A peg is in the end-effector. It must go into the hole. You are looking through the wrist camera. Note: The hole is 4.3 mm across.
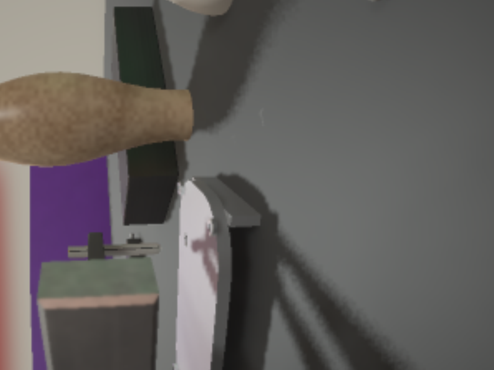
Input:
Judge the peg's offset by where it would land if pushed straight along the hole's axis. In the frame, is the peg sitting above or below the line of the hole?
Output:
Below
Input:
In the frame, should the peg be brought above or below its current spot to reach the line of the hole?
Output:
Above
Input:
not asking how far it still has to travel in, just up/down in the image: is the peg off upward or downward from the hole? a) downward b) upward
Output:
a
